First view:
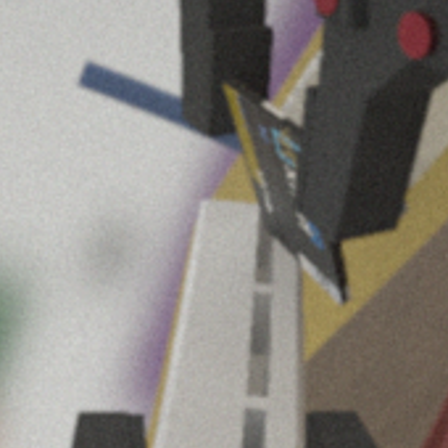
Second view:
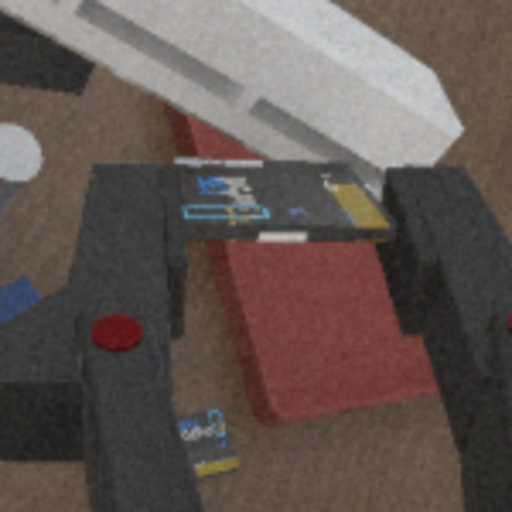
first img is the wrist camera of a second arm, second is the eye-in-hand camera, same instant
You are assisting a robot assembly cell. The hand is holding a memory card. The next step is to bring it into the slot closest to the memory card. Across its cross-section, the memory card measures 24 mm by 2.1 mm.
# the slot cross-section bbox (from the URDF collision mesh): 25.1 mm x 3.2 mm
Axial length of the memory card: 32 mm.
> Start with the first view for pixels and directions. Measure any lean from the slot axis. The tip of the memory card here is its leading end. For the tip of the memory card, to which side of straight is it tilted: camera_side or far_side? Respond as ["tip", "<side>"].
["tip", "far_side"]
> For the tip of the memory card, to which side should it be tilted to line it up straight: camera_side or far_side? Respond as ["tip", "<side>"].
["tip", "camera_side"]
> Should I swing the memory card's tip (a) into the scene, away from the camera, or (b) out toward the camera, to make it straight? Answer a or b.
b
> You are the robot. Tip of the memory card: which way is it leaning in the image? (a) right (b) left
a
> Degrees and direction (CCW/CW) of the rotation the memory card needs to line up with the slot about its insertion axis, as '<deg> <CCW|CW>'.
32 CW
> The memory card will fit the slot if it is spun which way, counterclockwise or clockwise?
clockwise
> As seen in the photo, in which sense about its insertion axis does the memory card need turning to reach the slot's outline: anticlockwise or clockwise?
clockwise
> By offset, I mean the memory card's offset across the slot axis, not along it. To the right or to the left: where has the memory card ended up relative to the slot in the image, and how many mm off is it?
To the right, 7.5 mm
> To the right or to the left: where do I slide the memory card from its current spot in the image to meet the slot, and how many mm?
To the left, 7.5 mm
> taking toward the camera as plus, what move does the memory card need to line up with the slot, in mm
-5.4 mm
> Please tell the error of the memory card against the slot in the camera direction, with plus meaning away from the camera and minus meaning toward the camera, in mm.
-5.4 mm
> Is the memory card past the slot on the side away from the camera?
No
